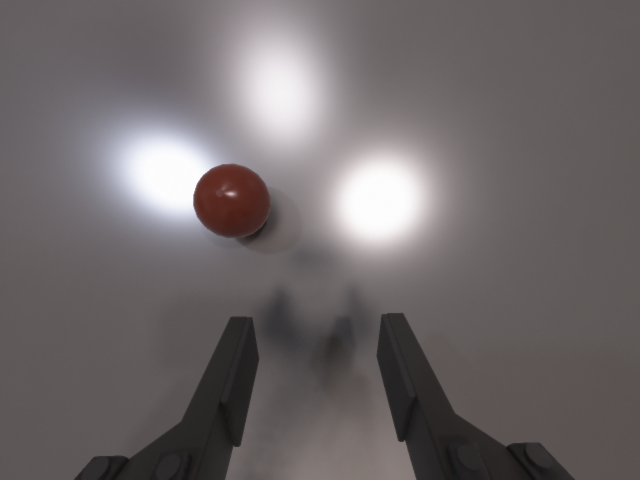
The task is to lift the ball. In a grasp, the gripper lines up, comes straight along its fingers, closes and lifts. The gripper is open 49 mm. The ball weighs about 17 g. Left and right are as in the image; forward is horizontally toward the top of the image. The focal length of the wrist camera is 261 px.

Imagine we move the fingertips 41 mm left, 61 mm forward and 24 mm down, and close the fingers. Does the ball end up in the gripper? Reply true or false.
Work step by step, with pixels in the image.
Open fingertips: [188, 199] and [285, 197]
Their height above the table: 23 mm
Way in: clear.
The fingers overlap it by 16 mm from their tips.
Width at the pads: 36 mm
Once gripped, the pads press on it about 15° from head-on.
Weight: about 17 g
Center of mass: [233, 201]
The pads can hold that.
Answer: true
